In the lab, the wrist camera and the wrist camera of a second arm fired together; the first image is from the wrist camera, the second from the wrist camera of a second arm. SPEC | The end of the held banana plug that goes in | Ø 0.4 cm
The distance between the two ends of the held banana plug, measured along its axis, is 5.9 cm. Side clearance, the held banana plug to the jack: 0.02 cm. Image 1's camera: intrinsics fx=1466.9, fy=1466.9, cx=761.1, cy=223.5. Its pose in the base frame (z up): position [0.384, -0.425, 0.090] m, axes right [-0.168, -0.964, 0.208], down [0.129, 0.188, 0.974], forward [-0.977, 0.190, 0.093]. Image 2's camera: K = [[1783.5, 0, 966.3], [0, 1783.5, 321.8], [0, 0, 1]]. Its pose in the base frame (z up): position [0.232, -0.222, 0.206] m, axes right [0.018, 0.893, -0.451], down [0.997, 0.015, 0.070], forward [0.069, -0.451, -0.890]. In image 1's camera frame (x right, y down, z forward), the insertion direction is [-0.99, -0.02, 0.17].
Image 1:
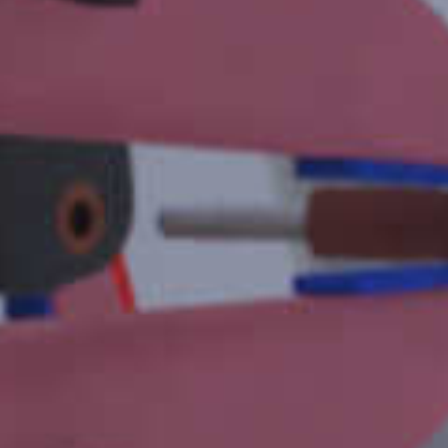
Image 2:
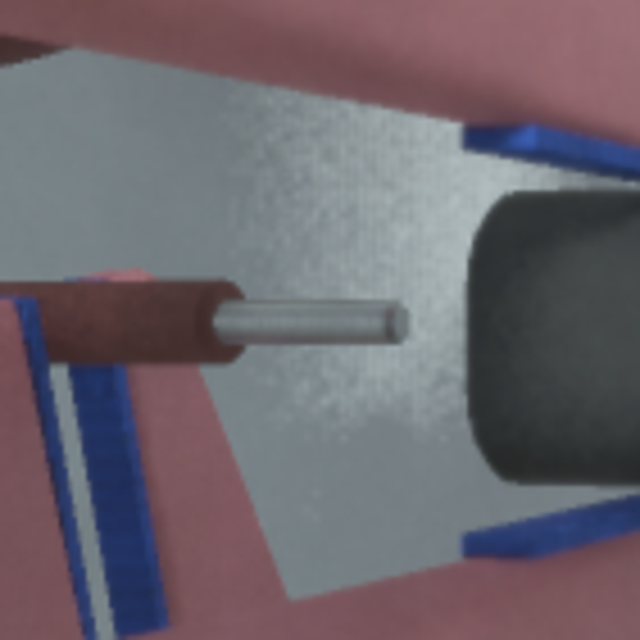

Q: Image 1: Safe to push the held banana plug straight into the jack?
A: Yes. It's lined up and straight, so guide it straight in.
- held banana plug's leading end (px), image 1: [163, 220]
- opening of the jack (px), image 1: [80, 218]
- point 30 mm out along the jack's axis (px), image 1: [343, 223]
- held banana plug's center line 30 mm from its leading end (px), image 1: [430, 224]
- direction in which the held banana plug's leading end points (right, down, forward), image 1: [-0.99, -0.02, 0.17]
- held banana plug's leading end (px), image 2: [402, 322]
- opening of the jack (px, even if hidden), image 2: [502, 323]
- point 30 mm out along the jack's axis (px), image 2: [200, 323]
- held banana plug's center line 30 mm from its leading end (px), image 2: [109, 322]
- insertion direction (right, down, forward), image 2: [0.97, 0.00, -0.26]
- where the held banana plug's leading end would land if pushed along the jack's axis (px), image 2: [502, 322]
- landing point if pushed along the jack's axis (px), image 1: [81, 218]
